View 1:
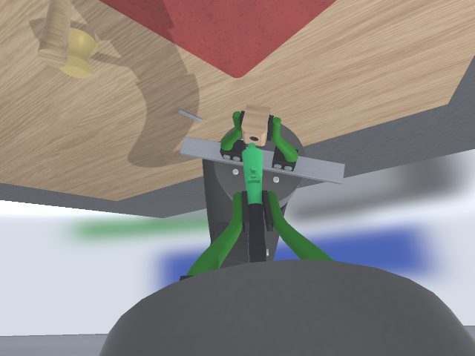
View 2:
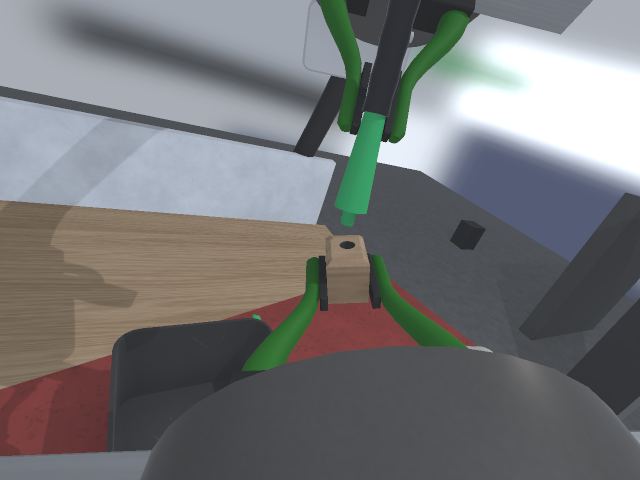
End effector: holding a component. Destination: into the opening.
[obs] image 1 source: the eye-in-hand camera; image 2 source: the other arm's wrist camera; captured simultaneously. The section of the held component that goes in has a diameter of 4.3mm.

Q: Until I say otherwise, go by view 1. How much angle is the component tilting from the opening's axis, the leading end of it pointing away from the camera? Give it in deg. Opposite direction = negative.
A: 11.4

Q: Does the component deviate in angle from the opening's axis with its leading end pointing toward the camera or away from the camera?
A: away

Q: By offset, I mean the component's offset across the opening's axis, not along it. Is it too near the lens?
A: Yes

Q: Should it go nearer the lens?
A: No

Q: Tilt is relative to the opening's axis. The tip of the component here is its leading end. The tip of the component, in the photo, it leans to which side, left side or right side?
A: left
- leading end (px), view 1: (251, 144)
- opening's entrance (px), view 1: (253, 138)
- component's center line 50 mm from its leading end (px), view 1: (256, 237)
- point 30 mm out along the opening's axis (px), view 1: (242, 189)
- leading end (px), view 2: (346, 224)
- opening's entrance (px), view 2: (347, 244)
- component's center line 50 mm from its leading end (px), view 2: (389, 59)
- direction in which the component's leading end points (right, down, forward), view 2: [-0.22, 0.92, 0.32]
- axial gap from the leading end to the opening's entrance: 5.5 mm
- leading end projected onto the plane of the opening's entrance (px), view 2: (346, 238)
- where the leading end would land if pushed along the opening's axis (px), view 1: (253, 135)
